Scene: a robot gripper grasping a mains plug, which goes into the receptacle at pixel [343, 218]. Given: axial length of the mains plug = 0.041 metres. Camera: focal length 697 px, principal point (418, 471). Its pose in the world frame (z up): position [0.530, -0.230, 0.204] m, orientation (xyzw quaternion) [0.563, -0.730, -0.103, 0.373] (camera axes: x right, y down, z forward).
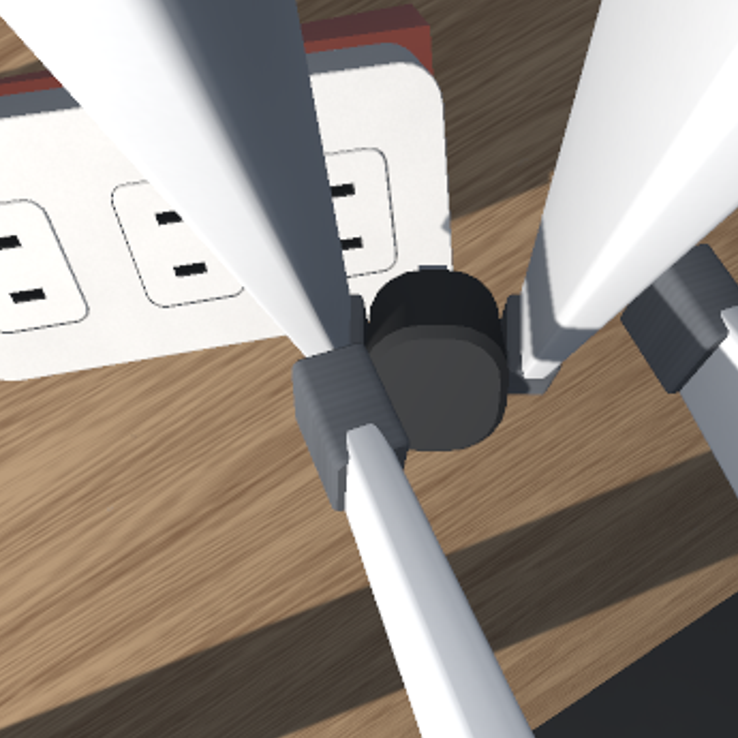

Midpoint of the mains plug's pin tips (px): (432, 294)
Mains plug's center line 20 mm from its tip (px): (433, 338)
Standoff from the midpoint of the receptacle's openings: 19.8 mm
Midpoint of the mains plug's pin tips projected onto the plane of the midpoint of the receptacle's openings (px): (416, 258)
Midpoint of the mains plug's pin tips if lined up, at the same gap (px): (352, 252)
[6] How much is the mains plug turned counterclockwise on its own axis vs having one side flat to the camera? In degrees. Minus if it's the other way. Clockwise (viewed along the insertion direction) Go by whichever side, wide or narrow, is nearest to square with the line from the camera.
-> -2
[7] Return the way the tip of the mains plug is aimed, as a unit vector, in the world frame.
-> [-0.01, -0.43, -0.90]
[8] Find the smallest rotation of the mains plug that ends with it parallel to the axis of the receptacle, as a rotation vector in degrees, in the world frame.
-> [10, -1, 0]
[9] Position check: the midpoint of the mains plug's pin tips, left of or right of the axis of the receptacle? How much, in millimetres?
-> 13.6 mm right
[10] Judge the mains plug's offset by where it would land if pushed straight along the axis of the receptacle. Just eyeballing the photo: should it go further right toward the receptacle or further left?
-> It should go further left.
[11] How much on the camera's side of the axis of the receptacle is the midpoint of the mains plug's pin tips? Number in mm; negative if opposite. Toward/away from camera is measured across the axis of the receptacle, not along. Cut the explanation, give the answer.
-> -15.9
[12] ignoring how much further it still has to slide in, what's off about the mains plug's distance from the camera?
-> it's too far
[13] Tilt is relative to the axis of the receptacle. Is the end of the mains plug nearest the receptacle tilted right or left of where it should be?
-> right
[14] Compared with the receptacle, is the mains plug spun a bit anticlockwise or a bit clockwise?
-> clockwise
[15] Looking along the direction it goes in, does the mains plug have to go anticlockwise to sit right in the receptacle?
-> Yes
